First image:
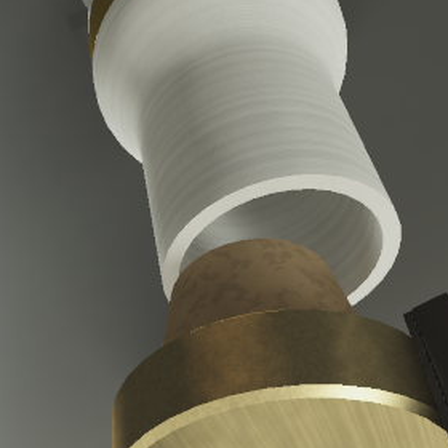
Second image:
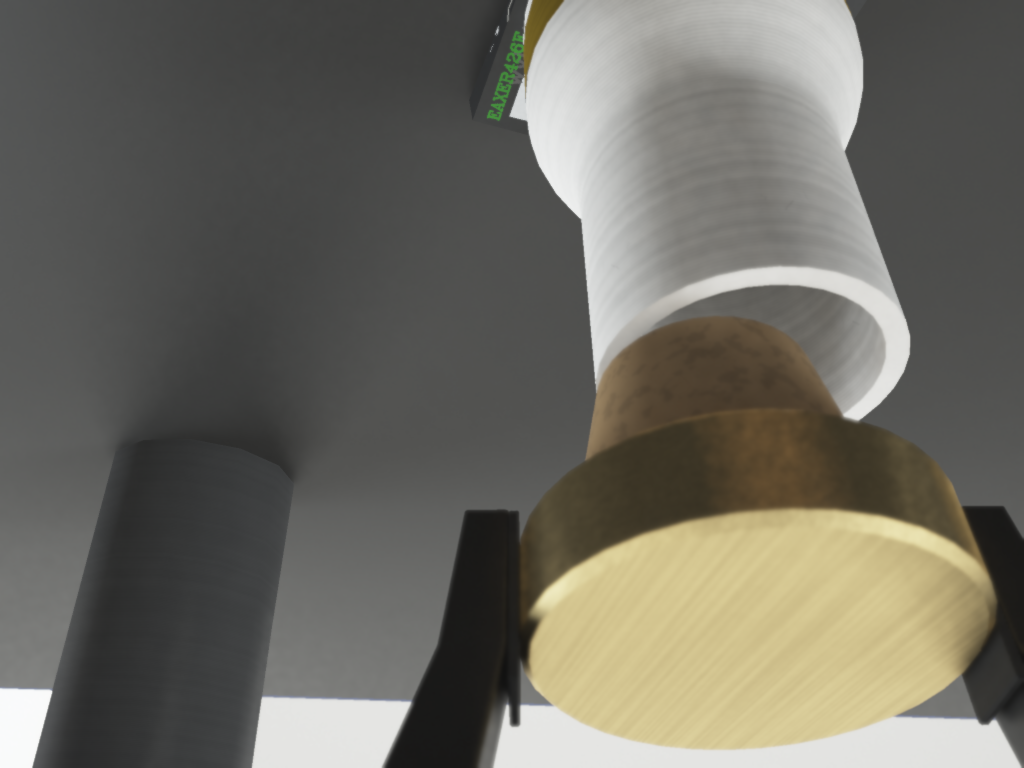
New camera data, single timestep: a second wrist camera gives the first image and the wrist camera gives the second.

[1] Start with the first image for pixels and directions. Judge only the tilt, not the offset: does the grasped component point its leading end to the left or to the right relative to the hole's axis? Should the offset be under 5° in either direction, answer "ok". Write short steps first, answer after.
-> Leading end at (251, 298)
20 mm back along its center line: (269, 399)
If it were straight, that would be at (279, 404)
The difference has a component of 8.2 px to the left
At about 7.02 px/mm, that's 8.2 / 7.02 = 1.2 mm
Its tail end leans asin(1.2 / 20) = 3° that way, so its leading end points to the right
=> ok
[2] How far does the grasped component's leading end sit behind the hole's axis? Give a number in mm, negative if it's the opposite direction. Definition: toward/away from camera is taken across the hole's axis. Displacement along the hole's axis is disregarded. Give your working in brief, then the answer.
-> The first image: leading end at (251, 298), hole at (279, 265)
The second image: leading end at (703, 395), hole at (749, 376)
Let g be the gap along the axis, d the offset away from the first image's camera, and s the offset to the right in the first image
s ≈ -5.8 mm
In the first image it looks 3.8 mm out along the axis: 0.77 g + 0.63 d + 0.02 s = 3.8
In the second image it looks -5.9 mm across the axis (right is positive): -0.66 d + 0.75 s = -5.9
Solving: g = 3.2 mm, d = 2.3 mm
=> +2.3
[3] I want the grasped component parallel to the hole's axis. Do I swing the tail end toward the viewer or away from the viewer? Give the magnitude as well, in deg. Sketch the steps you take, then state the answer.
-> If it were straight, the grasped component would be seen about 53° from end-on
It's seen about 48° from end-on
Its tail end leans 53 - 48 = 5° toward the viewer, so its leading end points away from the viewer
=> away, 5°
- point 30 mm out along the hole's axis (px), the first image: (331, 429)
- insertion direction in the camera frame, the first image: [-0.08, -0.76, 0.65]
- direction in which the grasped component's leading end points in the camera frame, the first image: [0.00, -0.72, 0.70]
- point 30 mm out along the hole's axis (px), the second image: (797, 597)
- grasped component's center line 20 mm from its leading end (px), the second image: (728, 530)
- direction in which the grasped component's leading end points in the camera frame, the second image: [0.00, -0.72, 0.70]
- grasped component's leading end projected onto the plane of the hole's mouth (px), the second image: (699, 375)
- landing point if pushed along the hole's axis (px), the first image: (247, 283)
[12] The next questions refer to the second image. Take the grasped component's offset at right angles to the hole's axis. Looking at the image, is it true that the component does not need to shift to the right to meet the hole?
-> No
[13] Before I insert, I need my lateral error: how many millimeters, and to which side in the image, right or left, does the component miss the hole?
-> 6.0 mm, left
